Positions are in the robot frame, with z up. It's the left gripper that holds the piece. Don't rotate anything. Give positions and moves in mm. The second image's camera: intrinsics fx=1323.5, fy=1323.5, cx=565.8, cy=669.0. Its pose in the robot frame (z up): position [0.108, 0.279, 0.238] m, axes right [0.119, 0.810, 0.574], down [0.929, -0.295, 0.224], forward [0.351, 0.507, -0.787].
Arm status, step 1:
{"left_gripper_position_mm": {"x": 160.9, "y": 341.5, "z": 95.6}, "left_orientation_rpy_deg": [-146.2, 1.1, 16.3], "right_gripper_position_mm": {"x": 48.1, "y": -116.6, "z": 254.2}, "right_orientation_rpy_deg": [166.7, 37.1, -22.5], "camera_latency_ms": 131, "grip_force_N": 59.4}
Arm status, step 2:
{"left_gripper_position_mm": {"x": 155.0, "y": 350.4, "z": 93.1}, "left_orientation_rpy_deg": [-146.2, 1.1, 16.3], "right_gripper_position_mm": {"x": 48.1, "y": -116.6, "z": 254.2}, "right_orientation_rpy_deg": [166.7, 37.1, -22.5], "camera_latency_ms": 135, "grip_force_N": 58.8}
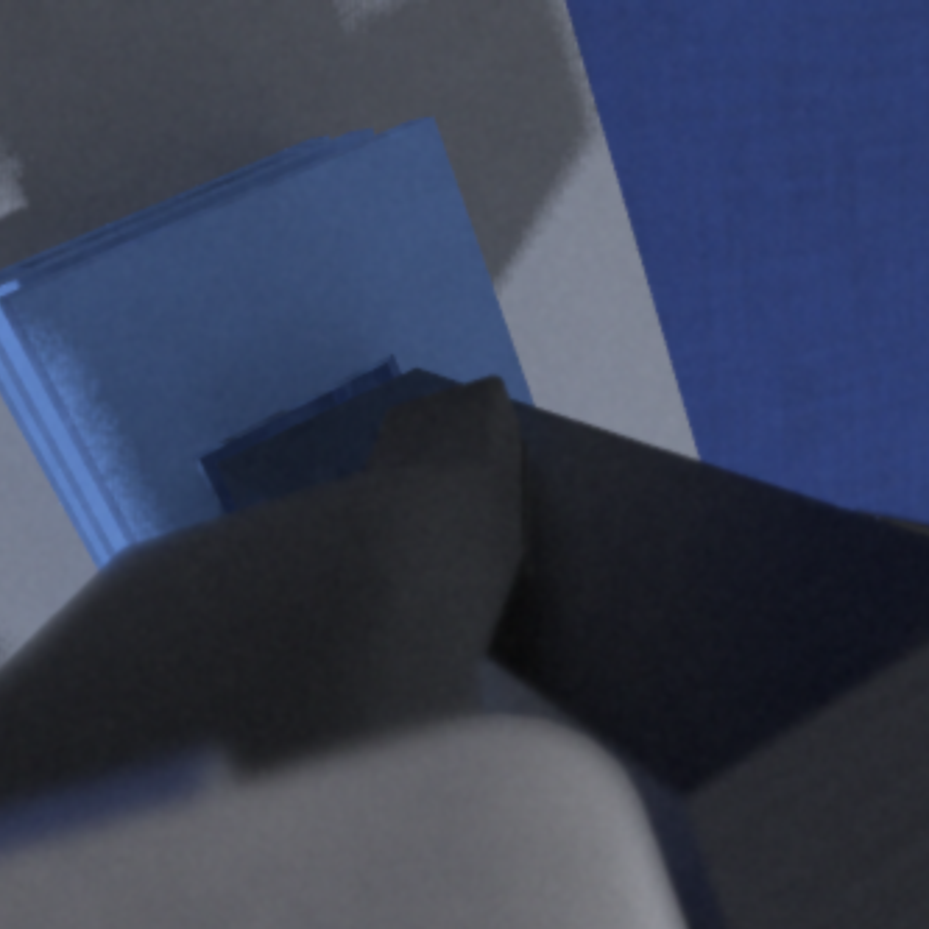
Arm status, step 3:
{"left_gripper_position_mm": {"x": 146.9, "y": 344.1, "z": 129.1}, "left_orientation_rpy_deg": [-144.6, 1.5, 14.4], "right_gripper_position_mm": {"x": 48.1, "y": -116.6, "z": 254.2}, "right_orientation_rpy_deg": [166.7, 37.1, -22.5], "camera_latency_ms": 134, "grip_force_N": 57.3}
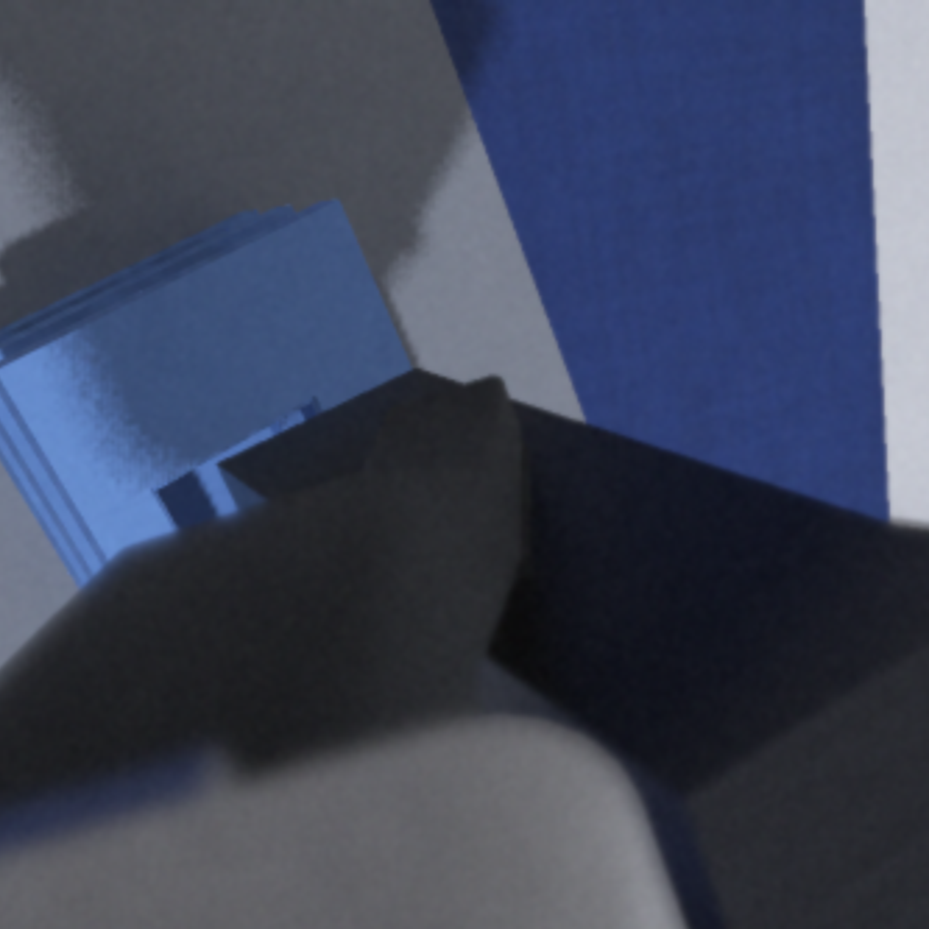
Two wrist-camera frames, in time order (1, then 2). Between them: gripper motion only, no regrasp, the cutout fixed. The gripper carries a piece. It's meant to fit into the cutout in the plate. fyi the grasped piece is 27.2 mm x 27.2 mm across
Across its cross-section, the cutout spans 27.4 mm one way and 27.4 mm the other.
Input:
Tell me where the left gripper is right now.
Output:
{"x": 146.9, "y": 344.1, "z": 129.1}
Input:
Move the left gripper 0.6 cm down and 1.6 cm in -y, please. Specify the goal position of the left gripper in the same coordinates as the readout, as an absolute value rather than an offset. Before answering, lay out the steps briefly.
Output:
Now at {"x": 146.9, "y": 344.1, "z": 129.1}
Move by {"x": 0.0, "y": -16.0, "z": -6.0}
x: 146.9 + 0.0 = 146.9
y: 344.1 - 16.0 = 328.1
z: 129.1 - 6.0 = 123.1
=> {"x": 146.9, "y": 328.1, "z": 123.1}
